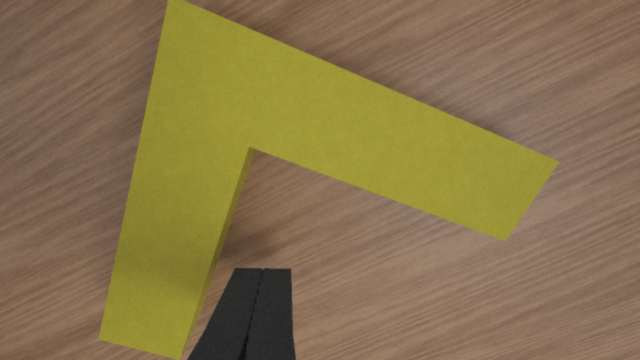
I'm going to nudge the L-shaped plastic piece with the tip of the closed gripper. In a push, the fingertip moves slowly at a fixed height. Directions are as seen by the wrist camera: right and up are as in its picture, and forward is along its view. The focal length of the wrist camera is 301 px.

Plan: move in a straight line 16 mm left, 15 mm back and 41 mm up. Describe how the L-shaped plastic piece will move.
It slides, and turns clockwise by about 25° (seen from above).

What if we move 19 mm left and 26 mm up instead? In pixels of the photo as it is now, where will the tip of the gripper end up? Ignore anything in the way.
(208, 205)
